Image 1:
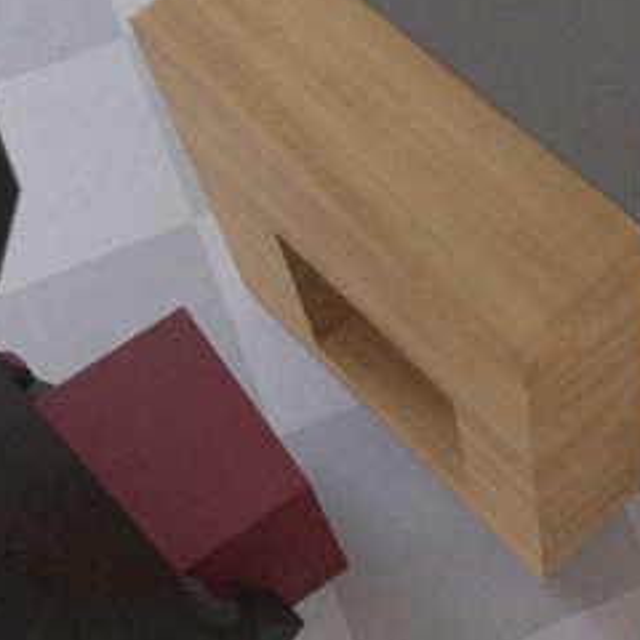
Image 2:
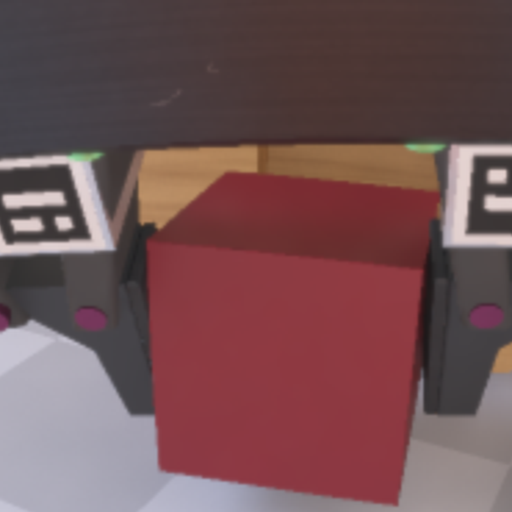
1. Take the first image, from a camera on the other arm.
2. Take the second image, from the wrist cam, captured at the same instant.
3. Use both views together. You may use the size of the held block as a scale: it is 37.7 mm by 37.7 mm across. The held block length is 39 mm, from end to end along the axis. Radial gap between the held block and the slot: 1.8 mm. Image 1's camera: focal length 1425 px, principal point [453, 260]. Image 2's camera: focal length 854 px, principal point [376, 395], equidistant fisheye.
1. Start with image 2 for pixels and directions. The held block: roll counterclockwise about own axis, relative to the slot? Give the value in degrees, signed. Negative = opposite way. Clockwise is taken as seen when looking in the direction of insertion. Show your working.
Across its leading end, its midline runs from [226, 269] to [429, 292]
Matched to the slot, that would run from [226, 268] to [429, 294]
So it's rolled about 1° counterclockwise
Answer: 1
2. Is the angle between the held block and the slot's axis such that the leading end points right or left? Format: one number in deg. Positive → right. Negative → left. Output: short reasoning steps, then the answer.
Leading end at [326, 280]
30 mm back along its center line: [290, 353]
If it were straight, that would be at [315, 356]
The difference has a component of 25.8 px left
At about 6.67 px/mm, that's 25.8 / 6.67 = 3.9 mm
Its rear end leans asin(3.9 / 30) = 7° that way, so its leading end points right
Answer: 7
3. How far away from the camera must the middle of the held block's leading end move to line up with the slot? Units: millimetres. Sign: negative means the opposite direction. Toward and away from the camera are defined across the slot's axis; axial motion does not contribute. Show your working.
Image 2: leading end at [326, 280], slot at [357, 227]
Image 1: leading end at [269, 440], slot at [377, 370]
Let g be the gap along the axis, d the offset away from image 2's camera, and s the offset to the right in image 2
s ≈ -4.8 mm
In image 2 it looks 9.9 mm out along the axis: 0.32 g + 0.95 d + 0.04 s = 9.9
In image 1 it looks 20.7 mm out along the axis: 0.98 g + 0.18 d - 0.08 s = 20.7
Solving: g = 20.0 mm, d = 3.9 mm
Answer: -3.9
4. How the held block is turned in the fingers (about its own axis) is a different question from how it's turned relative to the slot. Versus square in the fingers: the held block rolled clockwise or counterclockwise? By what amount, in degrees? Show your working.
Across its leading end, its midline runs from [226, 269] to [429, 292]
Square in the fingers, that would run from [226, 276] to [430, 285]
So it's rolled about 4° clockwise
Answer: 4 deg clockwise
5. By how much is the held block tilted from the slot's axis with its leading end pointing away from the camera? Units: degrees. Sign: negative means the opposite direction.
0
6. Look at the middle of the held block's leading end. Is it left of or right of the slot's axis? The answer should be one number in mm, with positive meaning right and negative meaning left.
-4.8
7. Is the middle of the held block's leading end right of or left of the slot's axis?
left
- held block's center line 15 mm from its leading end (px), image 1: [190, 493]
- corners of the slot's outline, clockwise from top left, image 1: [273, 229], [452, 399], [473, 500], [317, 347]
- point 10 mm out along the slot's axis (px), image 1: [331, 410]
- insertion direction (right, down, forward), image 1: [0.73, -0.62, 0.29]
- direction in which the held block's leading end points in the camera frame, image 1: [0.81, -0.54, 0.23]
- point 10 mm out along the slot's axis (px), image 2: [356, 244]
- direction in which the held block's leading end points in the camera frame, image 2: [0.13, -0.48, 0.87]
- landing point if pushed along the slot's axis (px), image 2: [331, 243]
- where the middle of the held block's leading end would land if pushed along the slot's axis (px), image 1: [360, 361]
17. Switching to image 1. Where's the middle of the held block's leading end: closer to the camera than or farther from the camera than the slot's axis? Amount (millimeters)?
5.6 mm farther
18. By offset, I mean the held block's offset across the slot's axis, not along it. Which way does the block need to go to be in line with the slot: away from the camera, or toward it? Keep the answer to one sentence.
It needs to go toward the camera.
